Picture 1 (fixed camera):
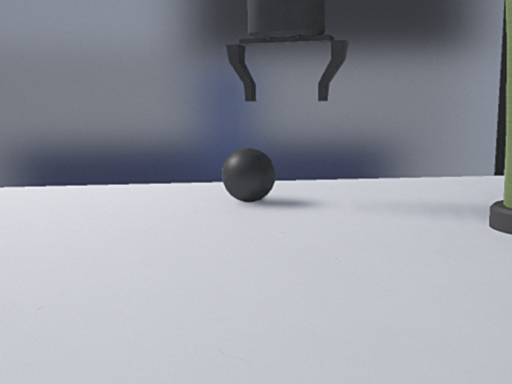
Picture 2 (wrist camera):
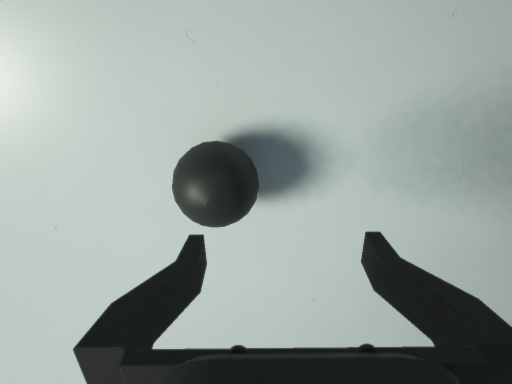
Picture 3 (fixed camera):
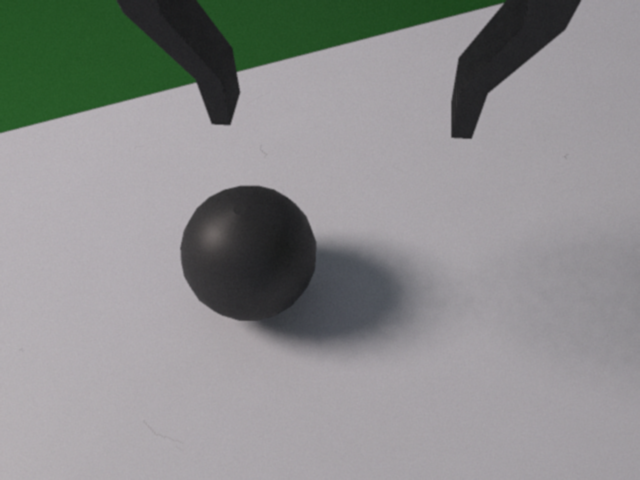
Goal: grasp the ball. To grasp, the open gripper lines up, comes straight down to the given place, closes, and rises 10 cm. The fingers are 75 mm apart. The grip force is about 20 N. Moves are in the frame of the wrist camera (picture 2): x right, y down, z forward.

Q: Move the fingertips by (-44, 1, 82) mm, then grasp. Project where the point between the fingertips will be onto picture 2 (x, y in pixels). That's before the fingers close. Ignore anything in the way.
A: (214, 230)

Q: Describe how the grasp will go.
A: It slips out as the fingers close.
